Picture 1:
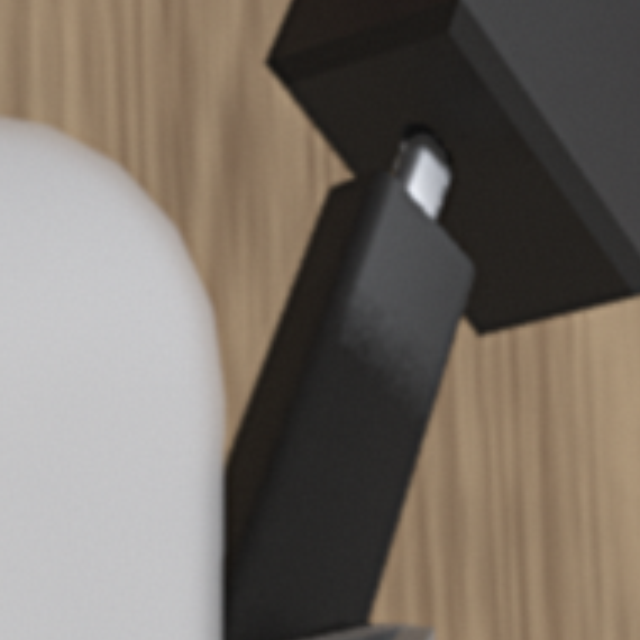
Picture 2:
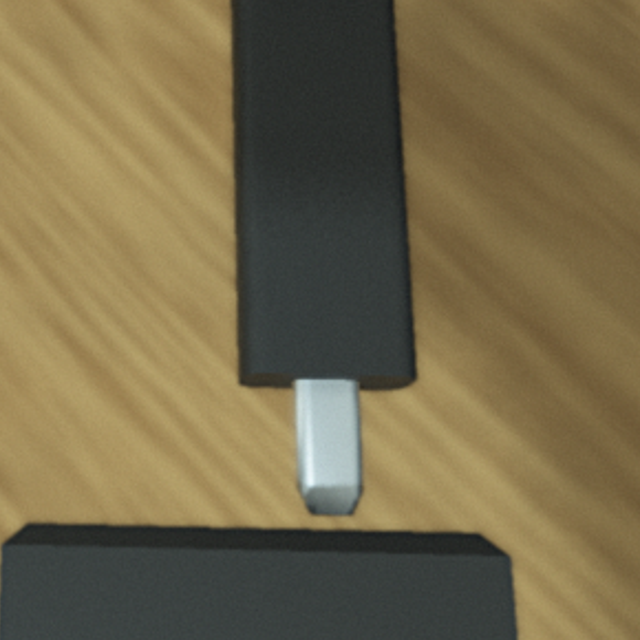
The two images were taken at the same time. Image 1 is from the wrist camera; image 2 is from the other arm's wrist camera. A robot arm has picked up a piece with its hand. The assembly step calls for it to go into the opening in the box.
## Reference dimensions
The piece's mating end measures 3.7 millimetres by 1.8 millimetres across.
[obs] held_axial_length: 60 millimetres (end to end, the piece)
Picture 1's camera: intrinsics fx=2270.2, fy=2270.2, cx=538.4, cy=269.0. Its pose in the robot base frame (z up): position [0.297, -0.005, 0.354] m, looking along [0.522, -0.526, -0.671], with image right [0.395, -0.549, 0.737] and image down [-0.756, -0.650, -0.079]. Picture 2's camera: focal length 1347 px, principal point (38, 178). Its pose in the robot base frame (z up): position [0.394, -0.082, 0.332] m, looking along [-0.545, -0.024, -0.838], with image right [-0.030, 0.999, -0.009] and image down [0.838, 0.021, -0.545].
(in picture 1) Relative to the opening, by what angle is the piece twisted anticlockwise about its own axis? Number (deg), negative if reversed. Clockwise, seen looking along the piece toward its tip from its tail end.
4

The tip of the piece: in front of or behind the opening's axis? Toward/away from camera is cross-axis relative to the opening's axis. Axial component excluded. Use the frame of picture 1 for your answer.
in front

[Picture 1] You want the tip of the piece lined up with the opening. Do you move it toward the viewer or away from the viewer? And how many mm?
1.1 mm away

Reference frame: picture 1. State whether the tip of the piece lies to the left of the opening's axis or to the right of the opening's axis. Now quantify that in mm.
0.2 mm right

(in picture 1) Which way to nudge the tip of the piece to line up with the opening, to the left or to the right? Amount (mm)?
0.2 mm left
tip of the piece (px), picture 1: (430, 148)
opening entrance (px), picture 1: (426, 147)
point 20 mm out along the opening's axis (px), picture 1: (341, 400)
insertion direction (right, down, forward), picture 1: [0.20, -0.71, 0.67]
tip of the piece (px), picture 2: (331, 515)
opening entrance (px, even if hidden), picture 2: (318, 536)
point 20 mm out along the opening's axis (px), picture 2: (305, 187)
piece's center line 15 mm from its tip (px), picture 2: (320, 247)
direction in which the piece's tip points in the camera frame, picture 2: [-0.03, 0.95, -0.32]
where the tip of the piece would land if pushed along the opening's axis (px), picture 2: (332, 535)
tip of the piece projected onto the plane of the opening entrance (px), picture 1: (434, 136)

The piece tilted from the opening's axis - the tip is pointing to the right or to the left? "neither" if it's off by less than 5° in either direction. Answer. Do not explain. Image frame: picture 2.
neither
